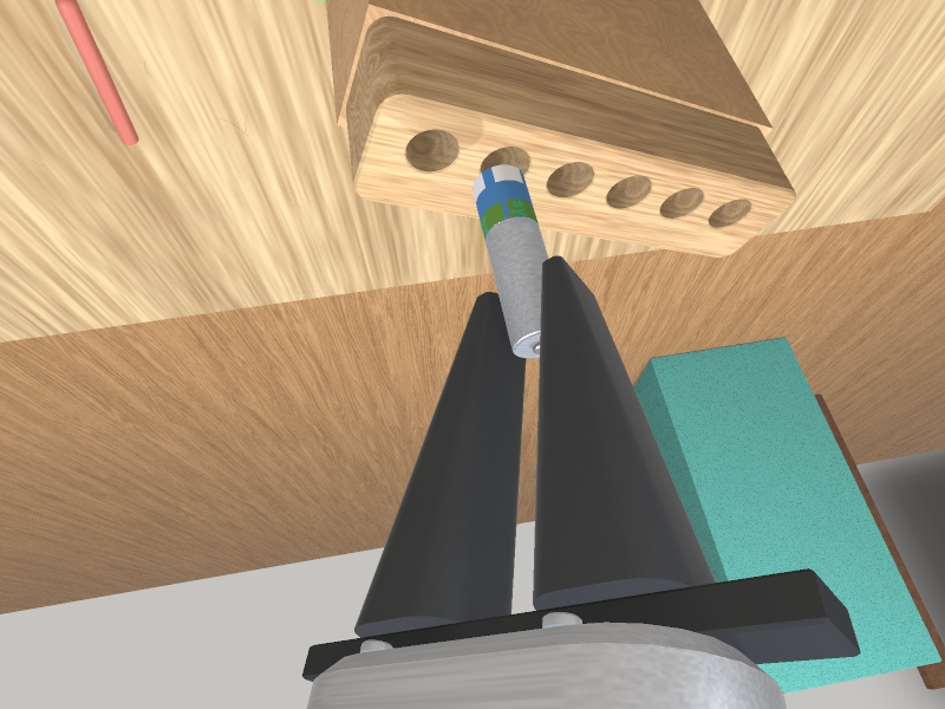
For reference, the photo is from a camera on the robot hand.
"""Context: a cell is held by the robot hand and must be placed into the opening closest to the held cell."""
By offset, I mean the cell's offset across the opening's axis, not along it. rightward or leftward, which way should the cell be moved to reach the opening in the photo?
rightward
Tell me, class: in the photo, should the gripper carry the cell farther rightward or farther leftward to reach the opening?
It should carry it farther rightward.
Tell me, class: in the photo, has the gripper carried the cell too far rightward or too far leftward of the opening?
It has carried it too far leftward.
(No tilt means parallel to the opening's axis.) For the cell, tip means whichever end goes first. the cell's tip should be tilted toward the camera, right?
no
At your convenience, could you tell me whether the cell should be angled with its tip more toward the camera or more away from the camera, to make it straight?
Away
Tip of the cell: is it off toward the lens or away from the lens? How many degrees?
Toward the lens, 2°
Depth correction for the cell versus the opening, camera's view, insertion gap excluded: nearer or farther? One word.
farther
